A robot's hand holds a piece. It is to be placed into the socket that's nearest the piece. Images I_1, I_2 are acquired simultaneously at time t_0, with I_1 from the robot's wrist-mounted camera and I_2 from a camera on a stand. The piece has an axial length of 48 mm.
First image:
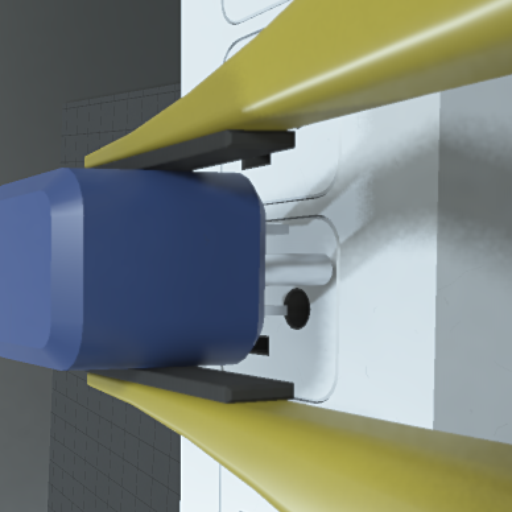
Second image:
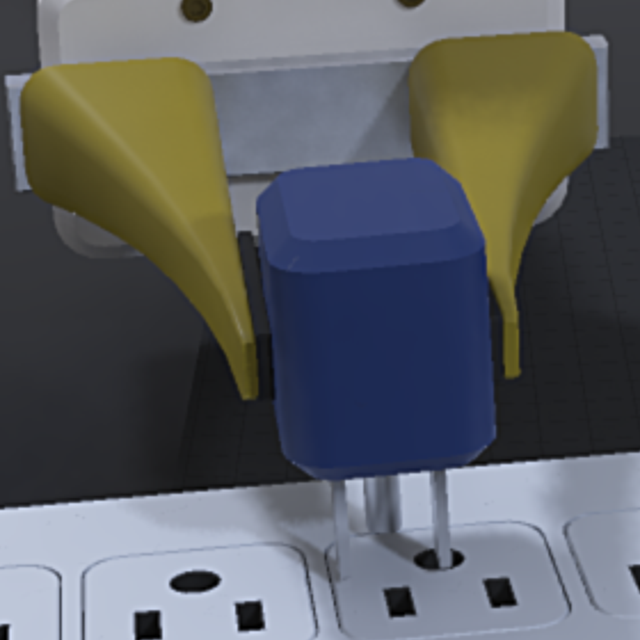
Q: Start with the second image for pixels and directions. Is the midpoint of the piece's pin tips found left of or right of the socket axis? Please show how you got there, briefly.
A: Leading end at (389, 547), socket at (444, 579)
Gap along the axis ≈ 1.3 mm
Pushed straight in, it lands at (389, 556)
Its miss has a component of 53.7 px left
Scale that way ≈ 7.8 px/mm
Offset = 53.7 / 7.8 = 6.9 mm
=> Left
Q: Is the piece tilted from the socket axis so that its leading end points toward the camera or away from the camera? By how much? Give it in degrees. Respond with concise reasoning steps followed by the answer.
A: Leading end at (389, 547)
30 mm back along its center line: (374, 330)
If it were straight, that would be at (378, 331)
The difference has a component of 0.9 px away from the camera
At about 2.88 px/mm, that's 0.9 / 2.88 = 0.3 mm
Its back end leans asin(0.3 / 30) = 1° that way, so its leading end points toward the camera
=> 1 deg toward
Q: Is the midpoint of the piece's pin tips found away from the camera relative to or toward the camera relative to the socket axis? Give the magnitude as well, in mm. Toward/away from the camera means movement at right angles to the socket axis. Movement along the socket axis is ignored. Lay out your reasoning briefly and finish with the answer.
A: The second image: leading end at (389, 547), socket at (444, 579)
The first image: leading end at (298, 269), socket at (273, 307)
Let g be the gap along the axis, d the offset away from the second image's camera, and s the offset to the right in the second image
s ≈ -6.9 mm
In the second image it looks 4.4 mm out along the axis: 0.9 g + 0.44 d = 4.4
In the first image it looks -3.7 mm out along the axis: 0.82 g - 0.57 d + 0.08 s = -3.7
Solving: g = 1.3 mm, d = 7.4 mm
=> 7.4 mm away
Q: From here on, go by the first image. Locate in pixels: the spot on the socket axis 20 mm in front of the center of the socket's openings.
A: (163, 311)
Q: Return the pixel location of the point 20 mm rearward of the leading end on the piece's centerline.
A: (183, 270)
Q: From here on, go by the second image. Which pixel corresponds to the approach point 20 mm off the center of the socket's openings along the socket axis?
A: (438, 434)
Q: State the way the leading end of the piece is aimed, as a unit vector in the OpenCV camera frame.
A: [0.06, 0.95, 0.30]
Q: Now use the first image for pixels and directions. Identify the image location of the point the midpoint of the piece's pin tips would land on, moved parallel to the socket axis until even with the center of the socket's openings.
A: (305, 269)
